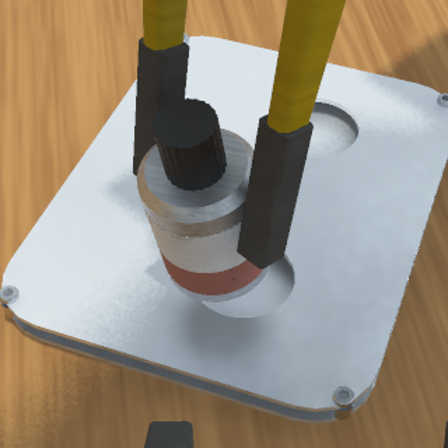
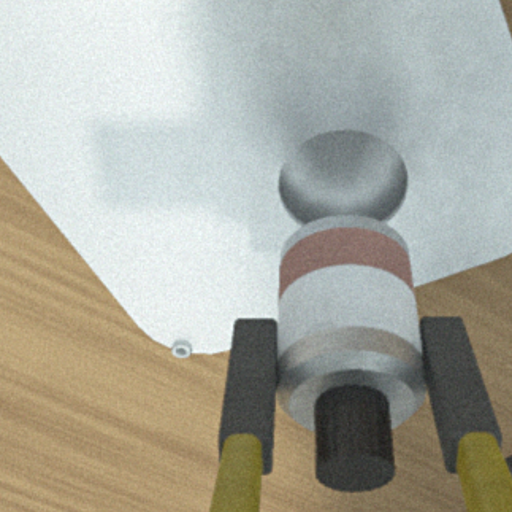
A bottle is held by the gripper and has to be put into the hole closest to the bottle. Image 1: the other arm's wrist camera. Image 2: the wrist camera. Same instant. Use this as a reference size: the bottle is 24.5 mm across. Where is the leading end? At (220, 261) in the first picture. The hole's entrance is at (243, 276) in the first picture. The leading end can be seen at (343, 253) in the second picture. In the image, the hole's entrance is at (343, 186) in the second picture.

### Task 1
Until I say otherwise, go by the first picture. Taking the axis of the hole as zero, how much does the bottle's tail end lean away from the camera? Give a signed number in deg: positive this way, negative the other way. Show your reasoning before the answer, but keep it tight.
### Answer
If it were straight, the bottle would be seen about 40° from end-on
It's seen about 35° from end-on
Its tail end leans 40 - 35 = 5° closer to the camera, so its leading end points farther from the camera
Answer: -5
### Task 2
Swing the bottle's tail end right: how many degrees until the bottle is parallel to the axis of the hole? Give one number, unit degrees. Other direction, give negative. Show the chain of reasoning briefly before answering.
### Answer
Leading end at (220, 261)
30 mm back along its center line: (198, 177)
If it were straight, that would be at (215, 165)
The difference has a component of 16.5 px left
At about 5.0 px/mm, that's 16.5 / 5.0 = 3.3 mm
Its tail end leans asin(3.3 / 30) = 6° that way, so its leading end points right
Answer: 6
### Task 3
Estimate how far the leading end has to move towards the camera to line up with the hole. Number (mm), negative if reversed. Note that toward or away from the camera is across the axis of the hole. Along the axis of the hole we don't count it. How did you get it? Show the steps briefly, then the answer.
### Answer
The first picture: leading end at (220, 261), hole at (243, 276)
The second picture: leading end at (343, 253), hole at (343, 186)
Let g be the gap along the axis, d the offset away from the first picture's camera, and s the offset to the right in the first picture
s ≈ -5.5 mm
In the first picture it looks 3.6 mm out along the axis: 0.63 g + 0.78 d + 0.02 s = 3.6
In the second picture it looks 12.6 mm out along the axis: 0.57 g - 0.61 d - 0.55 s = 12.6
Solving: g = 11.7 mm, d = -4.7 mm
Answer: -4.7
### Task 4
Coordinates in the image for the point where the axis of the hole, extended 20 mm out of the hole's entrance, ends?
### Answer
(242, 220)
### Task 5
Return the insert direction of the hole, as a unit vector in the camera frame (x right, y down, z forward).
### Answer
[-0.01, 0.57, 0.82]
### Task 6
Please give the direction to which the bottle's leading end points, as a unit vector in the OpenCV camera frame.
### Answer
[0.09, 0.48, 0.87]
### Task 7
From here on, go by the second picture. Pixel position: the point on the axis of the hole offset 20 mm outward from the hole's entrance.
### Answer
(348, 250)
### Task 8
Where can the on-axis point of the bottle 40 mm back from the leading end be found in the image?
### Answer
(353, 442)
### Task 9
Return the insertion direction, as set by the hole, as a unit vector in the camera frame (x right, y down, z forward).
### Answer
[0.00, -0.61, 0.79]
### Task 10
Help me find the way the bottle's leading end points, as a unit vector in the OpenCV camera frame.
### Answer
[0.00, -0.72, 0.69]
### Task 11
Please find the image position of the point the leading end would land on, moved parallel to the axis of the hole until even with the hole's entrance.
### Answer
(341, 216)
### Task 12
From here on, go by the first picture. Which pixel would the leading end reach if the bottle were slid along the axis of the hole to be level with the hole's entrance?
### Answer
(221, 292)
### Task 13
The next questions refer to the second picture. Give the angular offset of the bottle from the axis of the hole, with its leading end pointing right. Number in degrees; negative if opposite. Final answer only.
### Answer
1
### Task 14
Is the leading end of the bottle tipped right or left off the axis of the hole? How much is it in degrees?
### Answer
right, 1 degree
